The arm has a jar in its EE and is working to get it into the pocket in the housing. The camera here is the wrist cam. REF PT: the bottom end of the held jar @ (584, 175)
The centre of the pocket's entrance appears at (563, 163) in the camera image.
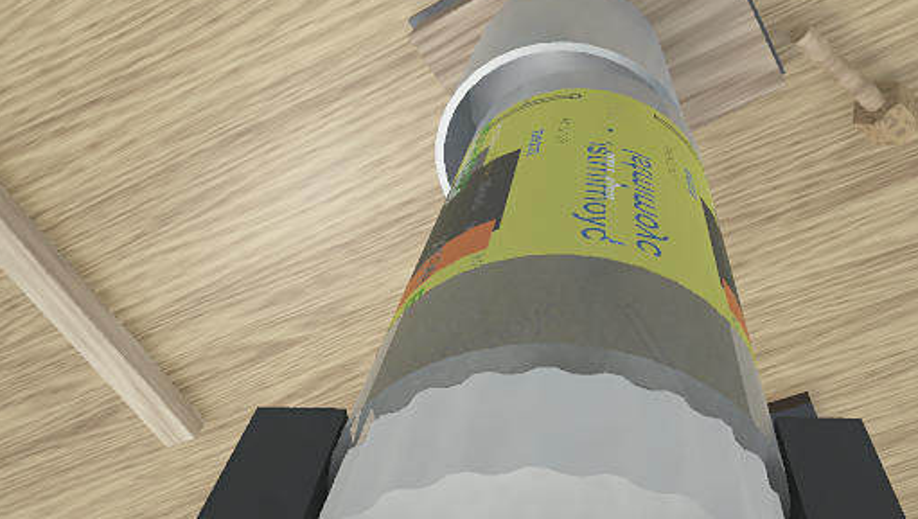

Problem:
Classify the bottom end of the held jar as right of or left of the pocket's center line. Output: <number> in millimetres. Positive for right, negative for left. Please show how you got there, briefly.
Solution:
Leading end at (584, 175), pocket at (563, 163)
Gap along the axis ≈ 7.4 mm
Pushed straight in, it lands at (584, 161)
Its miss has a component of 21.2 px right
Scale that way ≈ 3.7 px/mm
Offset = 21.2 / 3.7 = 5.7 mm
=> 5.7
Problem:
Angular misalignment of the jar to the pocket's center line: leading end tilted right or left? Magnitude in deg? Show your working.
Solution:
Leading end at (584, 175)
50 mm back along its center line: (573, 309)
If it were straight, that would be at (583, 310)
The difference has a component of 9.4 px left
At about 5.31 px/mm, that's 9.4 / 5.31 = 1.8 mm
Its rear end leans asin(1.8 / 50) = 2° that way, so its leading end points right
=> Right, 2°
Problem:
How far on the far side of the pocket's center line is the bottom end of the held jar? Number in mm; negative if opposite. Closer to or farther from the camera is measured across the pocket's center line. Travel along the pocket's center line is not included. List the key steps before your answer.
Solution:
Leading end at (584, 175), pocket at (563, 163)
Gap along the axis ≈ 7.4 mm
Pushed straight in, it lands at (584, 161)
Its miss has a component of 2.1 px towards the camera
Scale that way ≈ 3.24 px/mm
Offset = 2.1 / 3.24 = 0.6 mm
=> -0.6
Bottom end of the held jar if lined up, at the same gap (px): (562, 177)
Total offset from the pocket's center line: 5.8 mm
